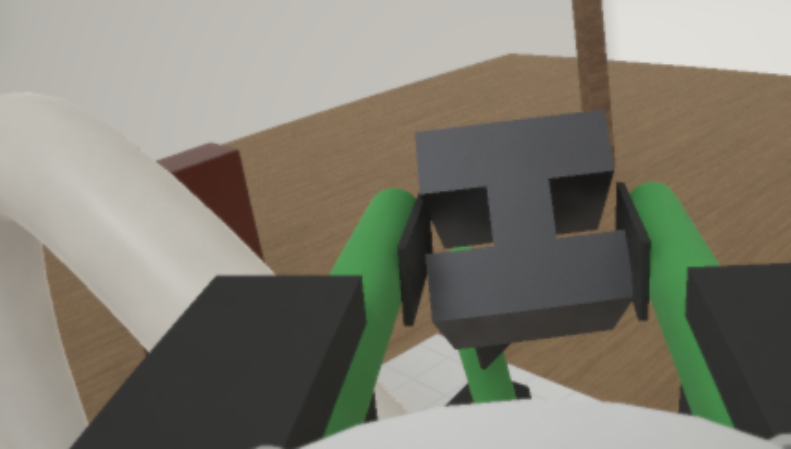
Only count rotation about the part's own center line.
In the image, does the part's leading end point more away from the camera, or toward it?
Away

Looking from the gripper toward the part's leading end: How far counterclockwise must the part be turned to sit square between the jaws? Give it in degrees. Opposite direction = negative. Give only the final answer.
-6
